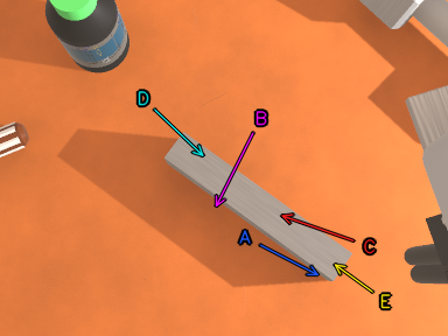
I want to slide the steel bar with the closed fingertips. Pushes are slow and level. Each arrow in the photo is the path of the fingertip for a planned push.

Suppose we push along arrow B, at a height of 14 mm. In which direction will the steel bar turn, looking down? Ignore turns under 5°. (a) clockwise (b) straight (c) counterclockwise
c

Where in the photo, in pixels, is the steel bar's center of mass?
[256, 206]

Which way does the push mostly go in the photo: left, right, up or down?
down
